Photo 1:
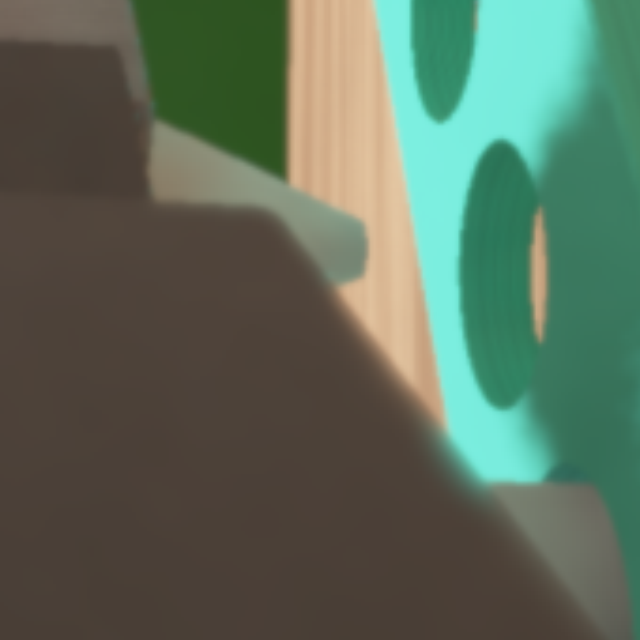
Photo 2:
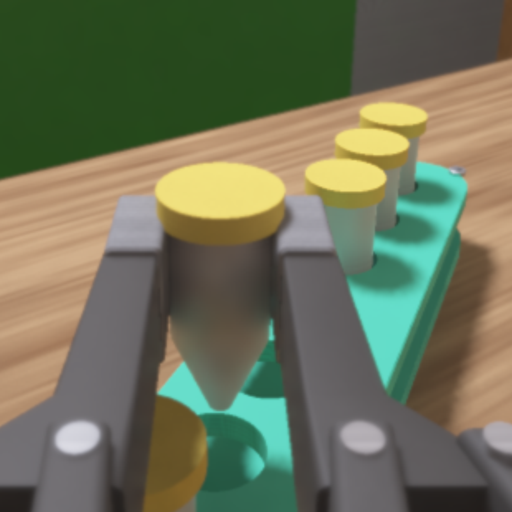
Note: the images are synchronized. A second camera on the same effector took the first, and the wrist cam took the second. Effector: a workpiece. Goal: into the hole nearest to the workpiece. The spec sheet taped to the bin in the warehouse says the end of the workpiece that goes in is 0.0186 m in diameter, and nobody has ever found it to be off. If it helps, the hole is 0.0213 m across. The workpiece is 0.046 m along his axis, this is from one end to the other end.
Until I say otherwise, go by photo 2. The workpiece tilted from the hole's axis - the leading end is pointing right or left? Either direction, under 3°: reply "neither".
neither
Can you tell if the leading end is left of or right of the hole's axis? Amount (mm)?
right, 1 mm
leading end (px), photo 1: (361, 249)
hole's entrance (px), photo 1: (498, 272)
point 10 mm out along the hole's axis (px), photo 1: (373, 266)
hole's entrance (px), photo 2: (214, 449)
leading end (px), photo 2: (220, 403)
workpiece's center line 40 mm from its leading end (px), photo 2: (220, 219)
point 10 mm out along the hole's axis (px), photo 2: (214, 409)
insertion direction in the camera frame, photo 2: [0.00, 0.93, 0.37]
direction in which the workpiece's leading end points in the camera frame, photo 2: [0.00, 0.93, 0.37]
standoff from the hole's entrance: 11 mm
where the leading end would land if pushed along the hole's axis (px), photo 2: (220, 447)
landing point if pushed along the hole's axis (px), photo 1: (499, 256)
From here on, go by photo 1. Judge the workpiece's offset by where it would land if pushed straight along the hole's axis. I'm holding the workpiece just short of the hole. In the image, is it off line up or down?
up
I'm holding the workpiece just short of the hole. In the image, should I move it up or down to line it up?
down
